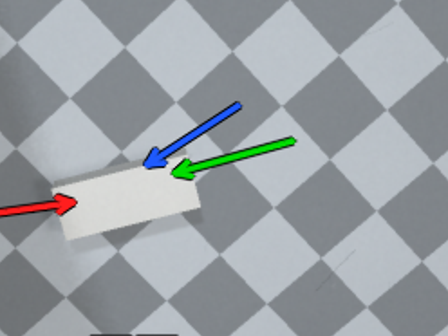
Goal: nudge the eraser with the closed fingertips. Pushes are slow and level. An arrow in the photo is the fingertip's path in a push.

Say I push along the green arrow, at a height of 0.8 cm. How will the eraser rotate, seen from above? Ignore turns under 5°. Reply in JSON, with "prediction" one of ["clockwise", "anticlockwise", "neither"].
{"prediction": "neither"}
